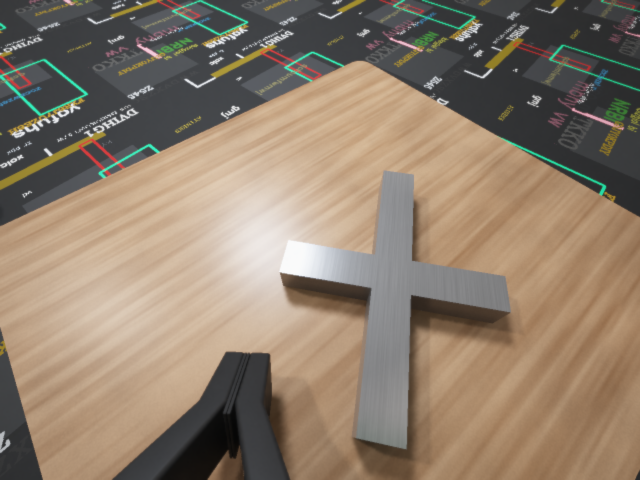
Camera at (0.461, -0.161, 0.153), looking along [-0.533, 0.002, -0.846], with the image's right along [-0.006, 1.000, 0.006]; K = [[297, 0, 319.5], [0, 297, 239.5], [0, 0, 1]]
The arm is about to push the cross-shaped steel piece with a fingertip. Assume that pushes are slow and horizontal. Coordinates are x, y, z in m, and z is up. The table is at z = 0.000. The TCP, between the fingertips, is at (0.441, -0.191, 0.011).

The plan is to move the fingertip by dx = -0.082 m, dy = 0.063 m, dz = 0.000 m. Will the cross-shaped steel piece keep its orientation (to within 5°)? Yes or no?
No

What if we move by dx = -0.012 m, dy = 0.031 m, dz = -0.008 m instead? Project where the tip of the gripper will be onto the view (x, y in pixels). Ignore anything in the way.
(320, 350)

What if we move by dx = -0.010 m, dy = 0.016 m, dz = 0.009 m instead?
(285, 345)

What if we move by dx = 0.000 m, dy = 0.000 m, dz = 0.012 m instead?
(243, 368)
